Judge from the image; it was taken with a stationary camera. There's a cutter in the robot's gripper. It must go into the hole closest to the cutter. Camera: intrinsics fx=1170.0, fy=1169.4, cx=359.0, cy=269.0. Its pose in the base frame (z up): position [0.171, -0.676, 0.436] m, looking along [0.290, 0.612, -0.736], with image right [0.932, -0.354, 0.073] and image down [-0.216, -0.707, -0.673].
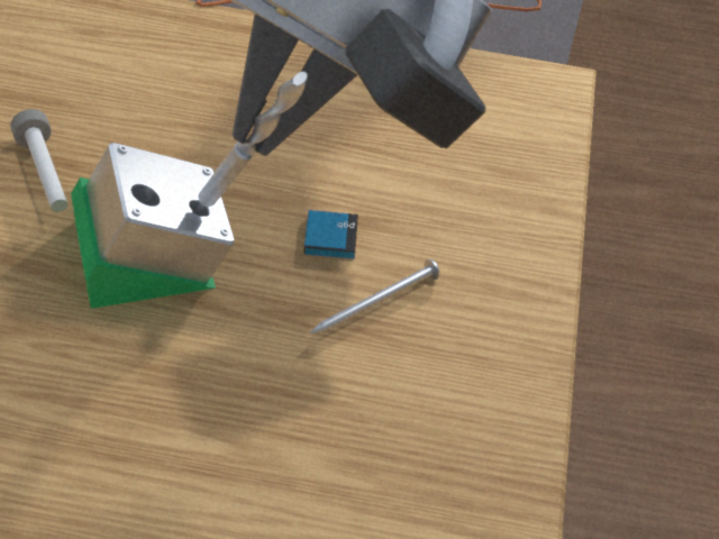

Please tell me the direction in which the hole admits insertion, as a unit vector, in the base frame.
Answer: [-0.48, 0.04, -0.88]
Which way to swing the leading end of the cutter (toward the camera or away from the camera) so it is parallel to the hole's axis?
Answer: toward
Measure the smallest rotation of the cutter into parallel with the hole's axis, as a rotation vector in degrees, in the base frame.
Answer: [-15, 8, 8]
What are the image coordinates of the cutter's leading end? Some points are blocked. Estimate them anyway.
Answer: (206, 199)
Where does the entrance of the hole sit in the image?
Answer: (199, 208)
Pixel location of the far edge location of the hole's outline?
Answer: (202, 202)
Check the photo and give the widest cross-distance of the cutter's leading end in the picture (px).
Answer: 16 px
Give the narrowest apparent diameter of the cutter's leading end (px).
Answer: 13 px
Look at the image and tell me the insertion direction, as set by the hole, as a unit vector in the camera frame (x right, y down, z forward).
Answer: [-0.52, 0.67, 0.53]
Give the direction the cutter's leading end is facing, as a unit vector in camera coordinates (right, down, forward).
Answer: [-0.48, 0.44, 0.76]
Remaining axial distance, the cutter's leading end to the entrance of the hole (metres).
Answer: 0.0064 m
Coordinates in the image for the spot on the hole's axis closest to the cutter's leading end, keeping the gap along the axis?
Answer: (205, 198)
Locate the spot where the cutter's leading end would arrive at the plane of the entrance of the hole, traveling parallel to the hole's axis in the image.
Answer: (200, 209)
